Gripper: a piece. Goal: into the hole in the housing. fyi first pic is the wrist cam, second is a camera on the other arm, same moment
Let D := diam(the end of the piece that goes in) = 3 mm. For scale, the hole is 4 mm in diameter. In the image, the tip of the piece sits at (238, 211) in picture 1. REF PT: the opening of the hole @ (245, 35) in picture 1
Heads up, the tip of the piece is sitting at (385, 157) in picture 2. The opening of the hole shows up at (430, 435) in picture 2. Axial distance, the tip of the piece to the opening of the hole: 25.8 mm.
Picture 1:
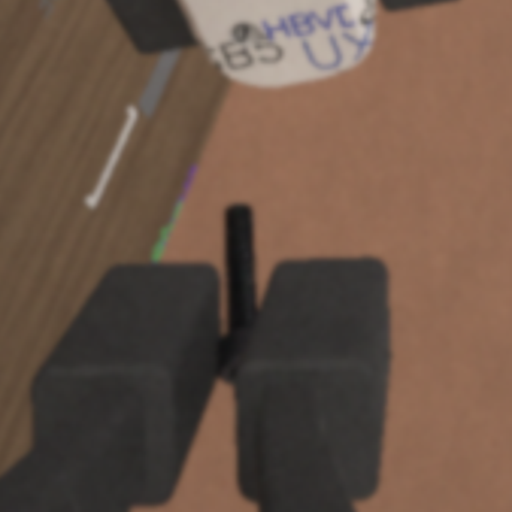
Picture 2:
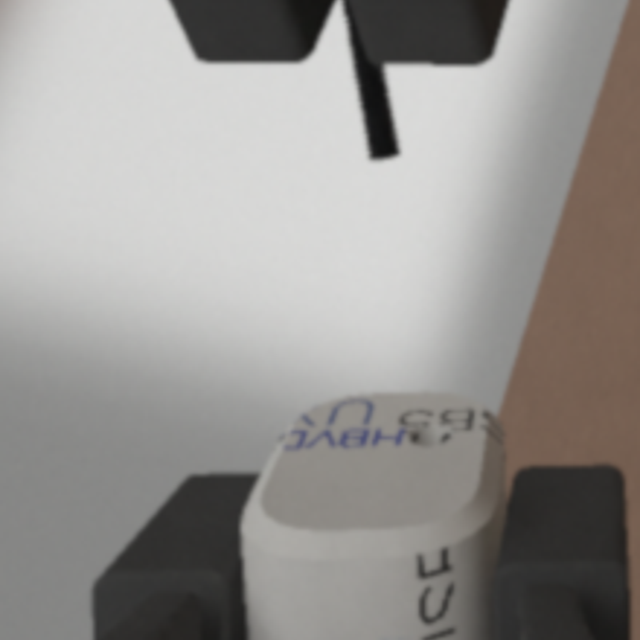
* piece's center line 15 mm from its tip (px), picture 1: (242, 350)
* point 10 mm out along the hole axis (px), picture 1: (235, 102)
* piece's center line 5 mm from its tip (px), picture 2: (374, 100)
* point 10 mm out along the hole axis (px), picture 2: (426, 327)
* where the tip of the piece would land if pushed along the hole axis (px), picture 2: (398, 444)
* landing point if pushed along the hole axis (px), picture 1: (264, 22)
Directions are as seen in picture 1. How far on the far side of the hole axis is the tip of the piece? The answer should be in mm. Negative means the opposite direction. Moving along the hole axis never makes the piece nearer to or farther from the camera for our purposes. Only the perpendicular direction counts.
-2
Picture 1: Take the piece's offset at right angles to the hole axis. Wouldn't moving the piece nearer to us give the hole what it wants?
No
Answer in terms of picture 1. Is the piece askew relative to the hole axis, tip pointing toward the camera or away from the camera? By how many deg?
away, 1.8°
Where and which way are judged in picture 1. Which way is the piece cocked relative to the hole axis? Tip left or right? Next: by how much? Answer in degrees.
left, 7.7°
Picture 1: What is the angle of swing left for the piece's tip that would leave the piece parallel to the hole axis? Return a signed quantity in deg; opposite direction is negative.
-7.7
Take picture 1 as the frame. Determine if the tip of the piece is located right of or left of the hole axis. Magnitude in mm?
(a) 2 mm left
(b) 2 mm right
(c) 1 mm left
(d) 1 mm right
b
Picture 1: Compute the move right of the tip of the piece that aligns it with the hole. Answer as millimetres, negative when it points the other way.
-2
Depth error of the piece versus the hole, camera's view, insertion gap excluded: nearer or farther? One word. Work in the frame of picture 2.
nearer
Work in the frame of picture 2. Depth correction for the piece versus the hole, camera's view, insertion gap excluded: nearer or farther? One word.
farther
